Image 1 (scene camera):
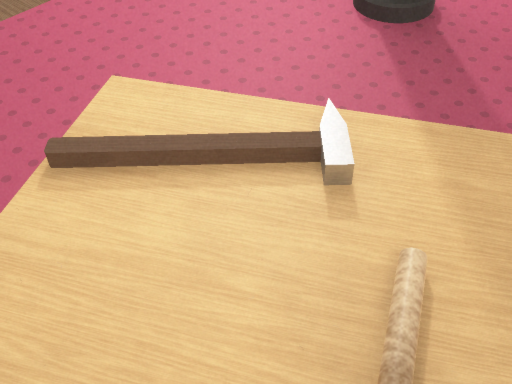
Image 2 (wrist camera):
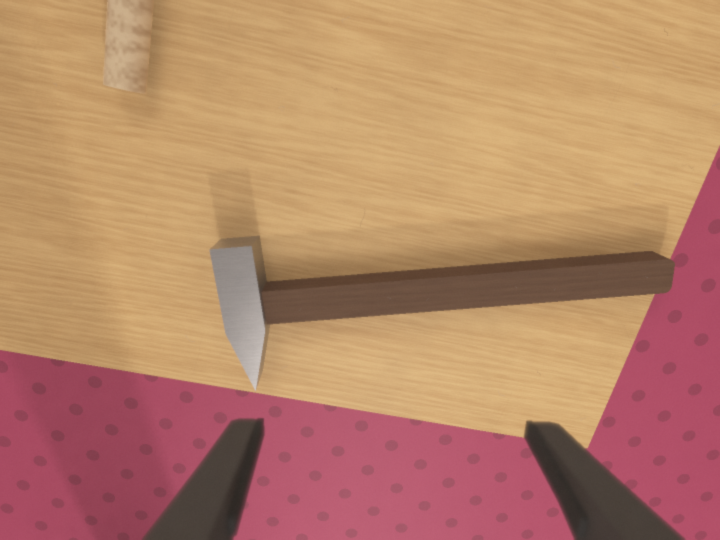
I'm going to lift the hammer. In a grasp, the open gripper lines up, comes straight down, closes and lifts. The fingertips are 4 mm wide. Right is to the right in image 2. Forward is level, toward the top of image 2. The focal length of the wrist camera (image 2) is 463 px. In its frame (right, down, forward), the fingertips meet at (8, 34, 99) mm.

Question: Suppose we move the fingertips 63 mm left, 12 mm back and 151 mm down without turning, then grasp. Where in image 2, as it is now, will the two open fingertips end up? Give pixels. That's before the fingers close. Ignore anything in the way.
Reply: (198, 263) and (304, 265)

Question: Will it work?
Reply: Yes

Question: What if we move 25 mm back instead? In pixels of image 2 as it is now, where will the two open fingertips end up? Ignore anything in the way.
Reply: (271, 517) and (512, 518)

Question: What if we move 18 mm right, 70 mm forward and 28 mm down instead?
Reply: (348, 83) and (596, 88)
